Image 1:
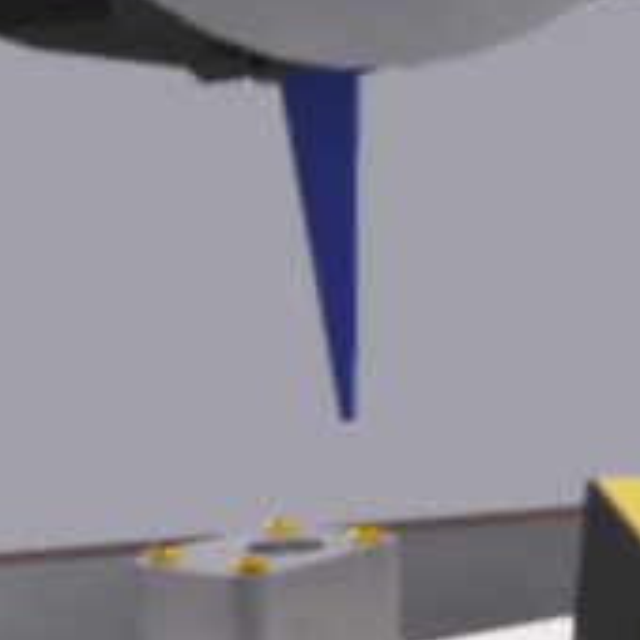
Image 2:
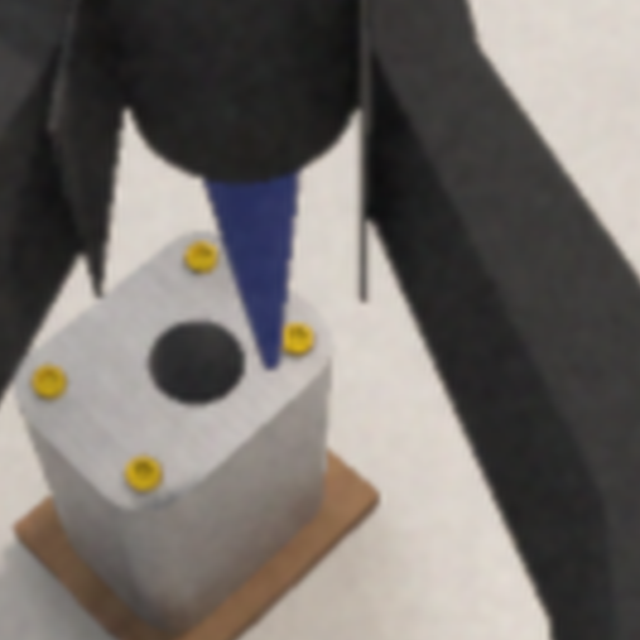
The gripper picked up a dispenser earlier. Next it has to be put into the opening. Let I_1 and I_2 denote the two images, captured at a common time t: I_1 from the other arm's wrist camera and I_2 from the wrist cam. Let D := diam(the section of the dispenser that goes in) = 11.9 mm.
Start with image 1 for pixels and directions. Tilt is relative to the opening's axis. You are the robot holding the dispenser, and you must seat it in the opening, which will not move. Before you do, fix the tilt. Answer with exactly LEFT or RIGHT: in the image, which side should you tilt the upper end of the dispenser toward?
RIGHT

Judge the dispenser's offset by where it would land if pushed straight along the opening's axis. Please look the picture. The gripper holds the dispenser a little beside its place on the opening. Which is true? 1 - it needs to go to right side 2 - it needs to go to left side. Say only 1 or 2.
2

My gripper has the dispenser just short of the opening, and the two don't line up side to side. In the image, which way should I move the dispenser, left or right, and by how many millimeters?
Left, 11 mm

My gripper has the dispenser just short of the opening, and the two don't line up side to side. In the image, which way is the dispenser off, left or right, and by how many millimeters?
Right, 11 mm

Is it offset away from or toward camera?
Toward

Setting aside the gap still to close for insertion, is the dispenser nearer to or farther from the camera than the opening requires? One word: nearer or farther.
nearer

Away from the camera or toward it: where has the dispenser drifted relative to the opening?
Toward it
